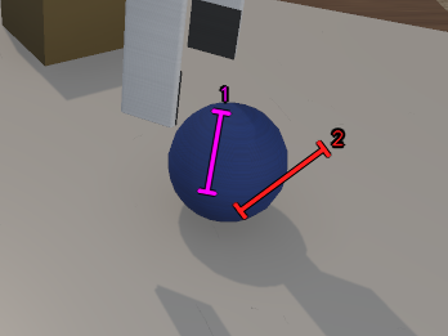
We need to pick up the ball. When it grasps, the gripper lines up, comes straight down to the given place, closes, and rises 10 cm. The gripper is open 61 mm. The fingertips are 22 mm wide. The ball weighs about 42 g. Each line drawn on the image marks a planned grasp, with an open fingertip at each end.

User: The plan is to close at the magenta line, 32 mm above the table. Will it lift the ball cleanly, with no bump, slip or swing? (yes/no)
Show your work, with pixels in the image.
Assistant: Open fingertips: [207, 192] and [221, 112]
Way in: clear.
The fingers overlap it by 19 mm from their tips.
Width at the pads: 48 mm
Once gripped, the pads press on it about 10° from head-on.
Weight: about 42 g
Center of mass: [227, 162], 6 mm horizontally from the middle of where it's gripped
The pads can hold that.
Answer: yes
